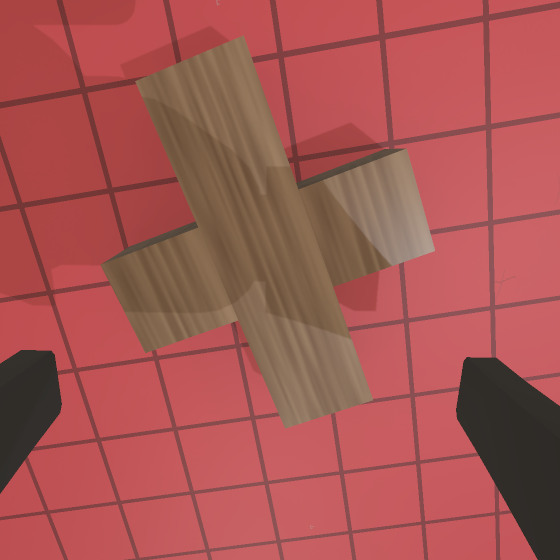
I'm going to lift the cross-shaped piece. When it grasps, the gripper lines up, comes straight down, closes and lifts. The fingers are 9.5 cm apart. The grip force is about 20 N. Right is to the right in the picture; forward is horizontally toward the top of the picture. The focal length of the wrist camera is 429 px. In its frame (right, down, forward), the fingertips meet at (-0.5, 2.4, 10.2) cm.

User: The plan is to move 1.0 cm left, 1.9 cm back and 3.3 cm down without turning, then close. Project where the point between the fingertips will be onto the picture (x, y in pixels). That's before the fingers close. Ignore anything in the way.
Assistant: (235, 381)

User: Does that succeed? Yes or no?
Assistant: Yes
